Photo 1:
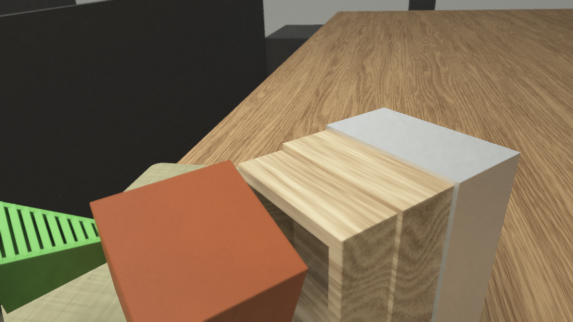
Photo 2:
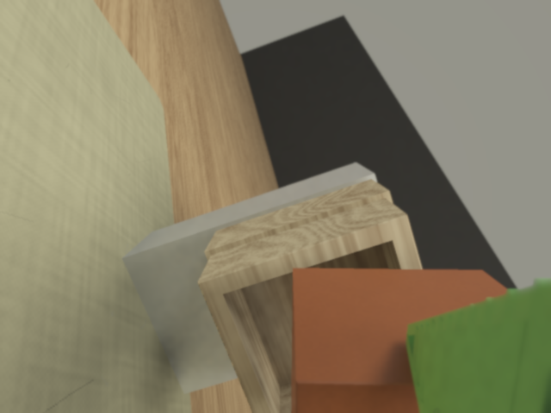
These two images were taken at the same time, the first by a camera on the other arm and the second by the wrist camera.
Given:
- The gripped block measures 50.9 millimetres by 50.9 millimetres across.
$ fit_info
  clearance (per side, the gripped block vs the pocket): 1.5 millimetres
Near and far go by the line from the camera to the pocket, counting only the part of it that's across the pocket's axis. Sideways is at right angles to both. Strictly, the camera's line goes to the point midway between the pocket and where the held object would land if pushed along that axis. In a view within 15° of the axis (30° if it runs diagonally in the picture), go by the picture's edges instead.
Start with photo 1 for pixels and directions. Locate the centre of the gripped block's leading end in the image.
(258, 252)

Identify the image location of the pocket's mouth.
(284, 266)

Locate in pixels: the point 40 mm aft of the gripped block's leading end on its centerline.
(150, 300)

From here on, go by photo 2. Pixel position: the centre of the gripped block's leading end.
(381, 352)

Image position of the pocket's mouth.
(332, 343)

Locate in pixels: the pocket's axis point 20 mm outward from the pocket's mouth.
(342, 386)

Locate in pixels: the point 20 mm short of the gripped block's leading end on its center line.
(401, 402)

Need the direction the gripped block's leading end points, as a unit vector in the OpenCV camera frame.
[0.03, -0.21, 0.98]

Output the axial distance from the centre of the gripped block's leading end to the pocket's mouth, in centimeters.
1.13 cm

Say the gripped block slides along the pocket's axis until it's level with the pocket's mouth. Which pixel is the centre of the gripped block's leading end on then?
(372, 331)

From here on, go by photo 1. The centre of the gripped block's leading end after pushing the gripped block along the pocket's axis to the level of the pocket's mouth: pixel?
(283, 240)

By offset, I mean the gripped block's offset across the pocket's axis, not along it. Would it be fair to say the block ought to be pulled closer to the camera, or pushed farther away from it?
pushed

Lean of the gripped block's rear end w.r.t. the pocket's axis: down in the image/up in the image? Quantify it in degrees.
0°

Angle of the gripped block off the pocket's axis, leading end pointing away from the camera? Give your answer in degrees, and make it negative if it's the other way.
-1

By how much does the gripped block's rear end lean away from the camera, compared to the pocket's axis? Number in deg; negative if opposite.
+1

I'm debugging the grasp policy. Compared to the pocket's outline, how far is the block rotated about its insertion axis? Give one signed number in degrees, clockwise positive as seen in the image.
19°
